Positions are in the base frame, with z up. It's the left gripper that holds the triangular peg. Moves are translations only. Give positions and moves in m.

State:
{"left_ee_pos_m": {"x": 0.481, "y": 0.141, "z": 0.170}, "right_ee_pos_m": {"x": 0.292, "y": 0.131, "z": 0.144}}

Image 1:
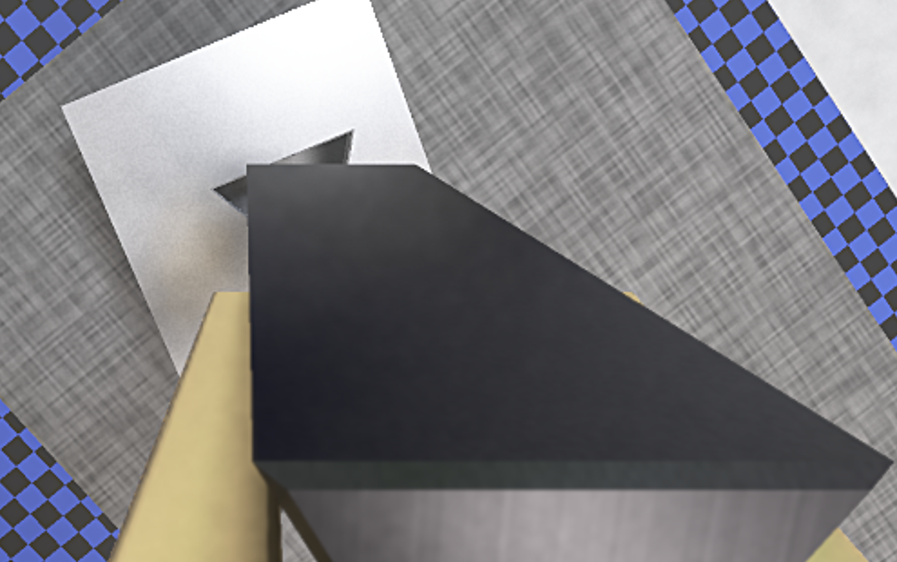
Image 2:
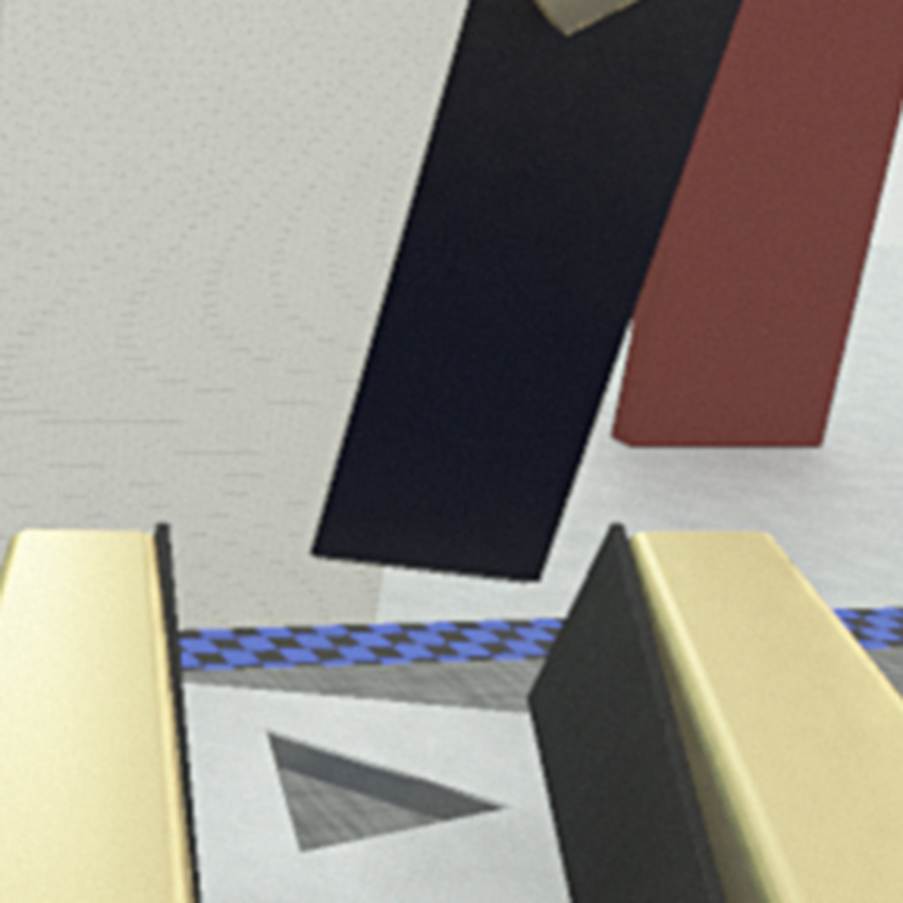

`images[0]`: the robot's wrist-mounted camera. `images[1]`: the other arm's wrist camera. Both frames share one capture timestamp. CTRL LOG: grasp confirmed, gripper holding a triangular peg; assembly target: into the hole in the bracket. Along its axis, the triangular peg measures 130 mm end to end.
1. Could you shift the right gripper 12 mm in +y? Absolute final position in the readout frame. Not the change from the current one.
{"x": 0.292, "y": 0.143, "z": 0.144}
